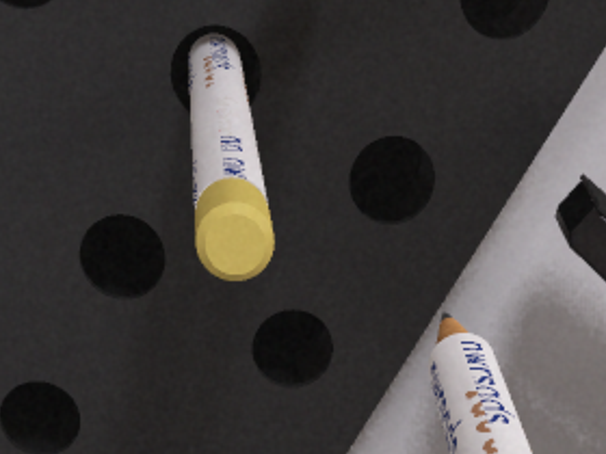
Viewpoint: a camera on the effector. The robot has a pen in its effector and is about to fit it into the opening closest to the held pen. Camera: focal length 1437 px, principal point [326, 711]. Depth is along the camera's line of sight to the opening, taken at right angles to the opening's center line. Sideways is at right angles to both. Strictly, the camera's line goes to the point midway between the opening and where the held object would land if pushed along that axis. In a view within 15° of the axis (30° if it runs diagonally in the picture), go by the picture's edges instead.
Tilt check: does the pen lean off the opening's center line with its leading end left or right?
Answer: right
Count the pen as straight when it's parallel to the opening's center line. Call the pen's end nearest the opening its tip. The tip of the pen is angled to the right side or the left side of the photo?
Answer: It is angled to the right side.
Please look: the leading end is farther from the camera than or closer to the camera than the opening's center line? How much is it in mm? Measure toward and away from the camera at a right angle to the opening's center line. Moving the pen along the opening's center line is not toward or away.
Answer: farther, 3 mm
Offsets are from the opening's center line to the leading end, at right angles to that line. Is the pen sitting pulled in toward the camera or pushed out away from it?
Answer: Pushed out away from the camera, 3 mm.
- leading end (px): [444, 315]
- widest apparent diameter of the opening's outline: 90 px
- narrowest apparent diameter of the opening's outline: 84 px
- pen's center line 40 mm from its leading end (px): [484, 434]
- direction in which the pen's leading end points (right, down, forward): [-0.05, -0.57, 0.82]
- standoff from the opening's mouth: 56 mm
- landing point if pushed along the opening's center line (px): [394, 202]
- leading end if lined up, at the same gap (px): [442, 290]
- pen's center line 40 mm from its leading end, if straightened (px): [498, 434]
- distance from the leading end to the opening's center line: 4 mm
